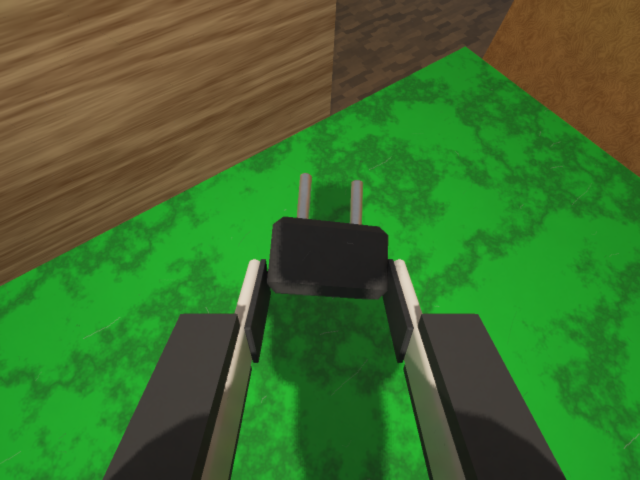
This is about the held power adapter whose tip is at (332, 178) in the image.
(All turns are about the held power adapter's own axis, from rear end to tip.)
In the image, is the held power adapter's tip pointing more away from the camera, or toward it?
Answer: Away

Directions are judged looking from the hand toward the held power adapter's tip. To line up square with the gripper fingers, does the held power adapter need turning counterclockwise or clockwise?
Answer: Counterclockwise
